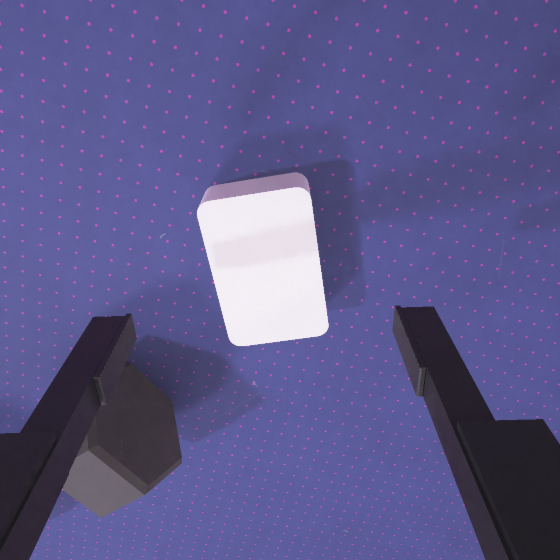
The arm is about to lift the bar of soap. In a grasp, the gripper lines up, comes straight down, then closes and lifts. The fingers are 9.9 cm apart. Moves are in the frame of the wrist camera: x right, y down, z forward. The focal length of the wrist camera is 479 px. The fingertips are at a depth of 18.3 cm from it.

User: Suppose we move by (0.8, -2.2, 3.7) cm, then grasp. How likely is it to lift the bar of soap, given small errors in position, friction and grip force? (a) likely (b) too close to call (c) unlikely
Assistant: b
